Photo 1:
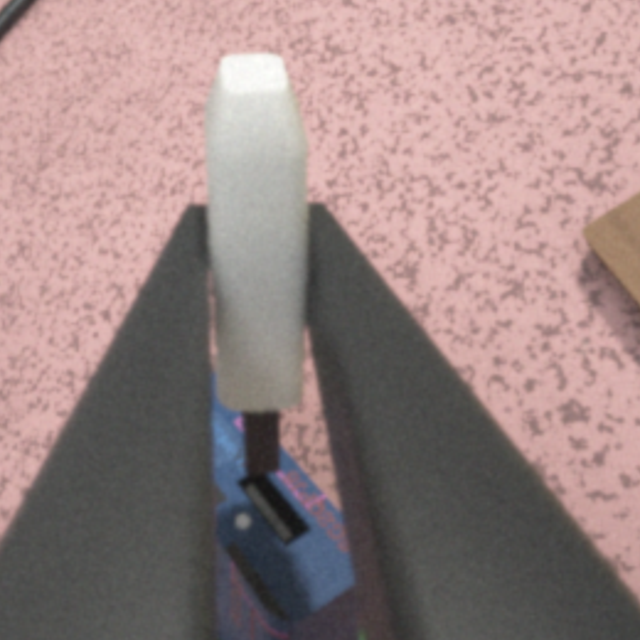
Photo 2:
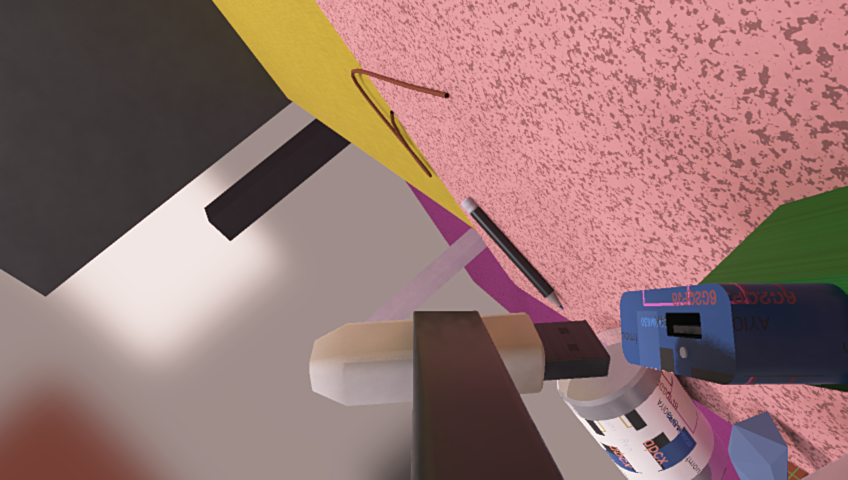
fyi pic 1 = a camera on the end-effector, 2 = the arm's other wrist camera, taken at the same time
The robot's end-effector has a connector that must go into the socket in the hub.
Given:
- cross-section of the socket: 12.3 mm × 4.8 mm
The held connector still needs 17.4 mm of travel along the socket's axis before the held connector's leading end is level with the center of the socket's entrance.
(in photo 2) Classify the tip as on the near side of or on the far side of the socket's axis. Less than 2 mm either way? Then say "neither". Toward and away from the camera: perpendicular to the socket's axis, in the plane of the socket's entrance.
neither
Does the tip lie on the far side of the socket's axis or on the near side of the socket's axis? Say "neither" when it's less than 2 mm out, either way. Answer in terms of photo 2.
neither
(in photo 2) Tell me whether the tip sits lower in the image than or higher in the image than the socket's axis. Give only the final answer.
Lower
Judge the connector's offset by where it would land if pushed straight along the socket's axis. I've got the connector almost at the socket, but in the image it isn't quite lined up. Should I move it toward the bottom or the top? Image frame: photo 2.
top
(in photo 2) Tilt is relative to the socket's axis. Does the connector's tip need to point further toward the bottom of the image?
Yes
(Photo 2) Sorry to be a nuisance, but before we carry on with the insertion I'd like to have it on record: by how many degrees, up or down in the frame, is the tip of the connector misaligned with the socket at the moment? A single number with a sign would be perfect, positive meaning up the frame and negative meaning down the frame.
+3.3°
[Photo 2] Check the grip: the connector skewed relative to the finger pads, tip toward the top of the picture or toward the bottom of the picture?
Up
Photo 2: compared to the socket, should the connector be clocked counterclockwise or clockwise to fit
counterclockwise
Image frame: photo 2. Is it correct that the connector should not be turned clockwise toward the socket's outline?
Yes
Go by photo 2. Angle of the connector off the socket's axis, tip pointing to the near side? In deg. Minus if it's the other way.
-0.2
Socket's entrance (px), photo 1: (272, 504)
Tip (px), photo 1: (259, 434)
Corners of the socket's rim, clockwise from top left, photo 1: (234, 481), (260, 466), (312, 529), (285, 547)
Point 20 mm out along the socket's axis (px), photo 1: (278, 400)
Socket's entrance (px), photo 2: (682, 325)
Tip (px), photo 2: (597, 346)
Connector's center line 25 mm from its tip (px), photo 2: (465, 355)
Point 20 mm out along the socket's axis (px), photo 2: (579, 325)
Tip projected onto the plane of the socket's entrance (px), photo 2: (687, 346)
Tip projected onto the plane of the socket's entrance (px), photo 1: (255, 525)
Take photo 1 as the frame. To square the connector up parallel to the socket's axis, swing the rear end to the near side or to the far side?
Far side
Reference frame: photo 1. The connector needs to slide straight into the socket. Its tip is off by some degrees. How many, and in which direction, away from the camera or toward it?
2.3 degrees, away from the camera.
